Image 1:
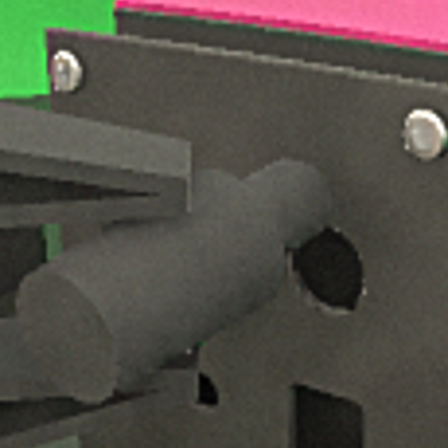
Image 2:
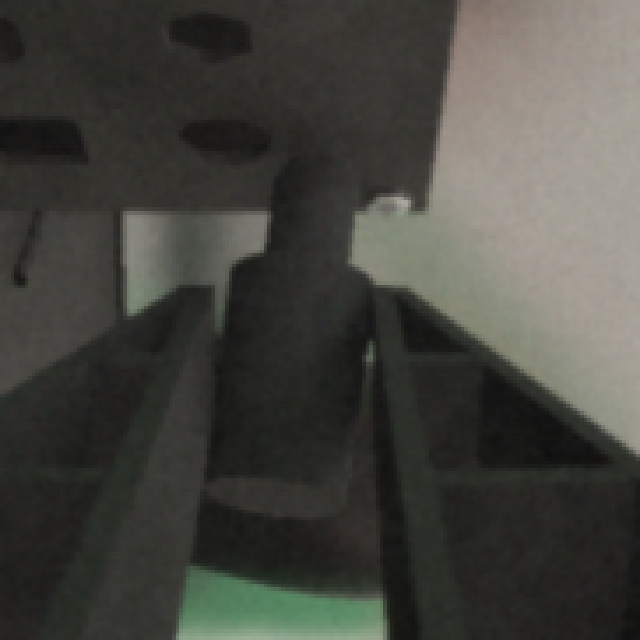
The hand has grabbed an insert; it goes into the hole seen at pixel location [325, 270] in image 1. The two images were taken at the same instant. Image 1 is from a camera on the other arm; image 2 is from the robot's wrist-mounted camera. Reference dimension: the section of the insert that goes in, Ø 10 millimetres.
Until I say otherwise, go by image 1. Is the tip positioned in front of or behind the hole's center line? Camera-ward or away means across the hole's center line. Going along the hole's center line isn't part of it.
In front
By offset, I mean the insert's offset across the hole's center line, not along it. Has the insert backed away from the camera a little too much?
No
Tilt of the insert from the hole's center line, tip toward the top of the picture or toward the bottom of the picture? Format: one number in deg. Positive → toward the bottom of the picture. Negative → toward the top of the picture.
-4
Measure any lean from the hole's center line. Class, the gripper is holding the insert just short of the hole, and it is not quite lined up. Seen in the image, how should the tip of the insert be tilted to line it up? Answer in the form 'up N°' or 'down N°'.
down 4°
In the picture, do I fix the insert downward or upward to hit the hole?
Fix it downward in the picture.
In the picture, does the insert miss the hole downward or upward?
It misses upward in the picture.
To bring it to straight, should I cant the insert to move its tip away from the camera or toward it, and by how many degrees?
Tip away from the camera, 6°
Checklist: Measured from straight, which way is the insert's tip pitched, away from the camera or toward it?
The tip is pitched 6° toward the camera.
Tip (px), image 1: (306, 192)
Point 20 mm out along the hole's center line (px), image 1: (225, 324)
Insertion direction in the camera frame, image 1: [0.63, -0.39, 0.67]
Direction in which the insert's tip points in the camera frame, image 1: [0.65, -0.47, 0.59]
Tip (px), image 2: (318, 171)
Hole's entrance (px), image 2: (223, 142)
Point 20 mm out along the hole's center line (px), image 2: (217, 299)
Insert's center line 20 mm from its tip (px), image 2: (297, 327)
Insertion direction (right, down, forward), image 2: [0.00, -0.87, 0.48]
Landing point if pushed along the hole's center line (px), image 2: (318, 142)
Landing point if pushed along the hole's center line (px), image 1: (325, 183)
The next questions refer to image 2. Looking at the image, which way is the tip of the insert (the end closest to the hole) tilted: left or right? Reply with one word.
right
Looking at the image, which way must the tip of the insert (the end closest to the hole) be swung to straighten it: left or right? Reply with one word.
left
